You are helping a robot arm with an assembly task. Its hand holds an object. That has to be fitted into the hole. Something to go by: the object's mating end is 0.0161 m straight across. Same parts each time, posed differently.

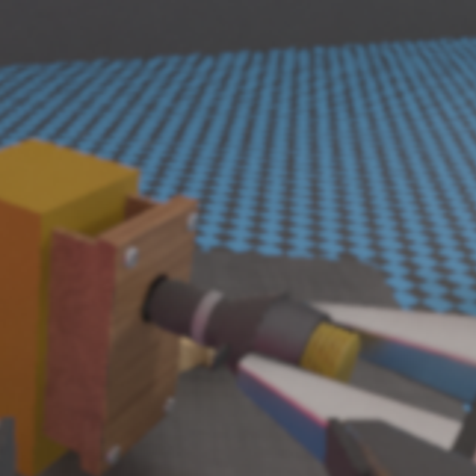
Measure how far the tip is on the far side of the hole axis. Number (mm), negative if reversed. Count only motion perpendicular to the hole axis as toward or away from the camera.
0
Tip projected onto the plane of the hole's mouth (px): [155, 298]
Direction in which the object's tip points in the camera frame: [-0.84, -0.30, 0.46]
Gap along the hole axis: 2 mm

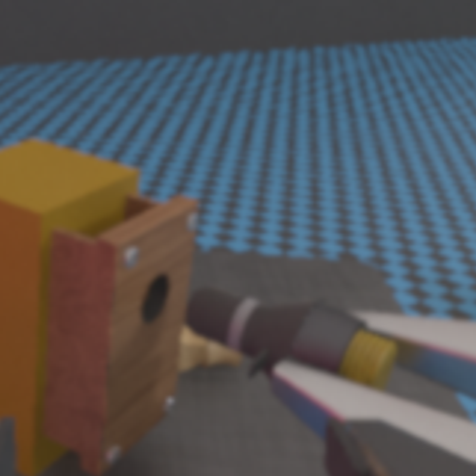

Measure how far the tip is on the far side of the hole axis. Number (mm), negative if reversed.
+6
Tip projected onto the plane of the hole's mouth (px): [166, 296]
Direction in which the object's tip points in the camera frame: [-0.84, -0.30, 0.46]
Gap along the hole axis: 11 mm

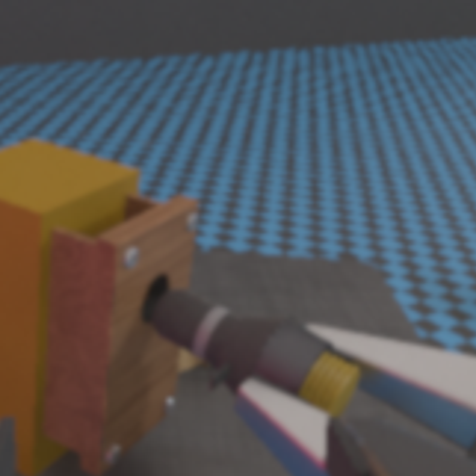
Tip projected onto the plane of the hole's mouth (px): [153, 304]
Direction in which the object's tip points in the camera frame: [-0.81, -0.41, 0.43]
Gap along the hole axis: 4 mm
